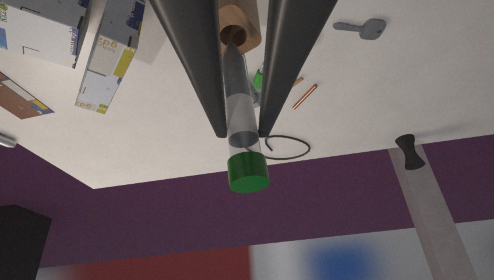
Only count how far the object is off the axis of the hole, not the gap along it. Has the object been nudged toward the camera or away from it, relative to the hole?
Away from it
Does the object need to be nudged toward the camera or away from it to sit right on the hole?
Toward it
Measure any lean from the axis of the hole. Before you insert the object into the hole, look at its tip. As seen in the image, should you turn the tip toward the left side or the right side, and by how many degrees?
The right side, 3 degrees
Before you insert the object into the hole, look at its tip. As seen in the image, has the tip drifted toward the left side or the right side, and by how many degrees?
The left side, 3 degrees
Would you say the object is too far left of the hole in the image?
Yes
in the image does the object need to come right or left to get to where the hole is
right
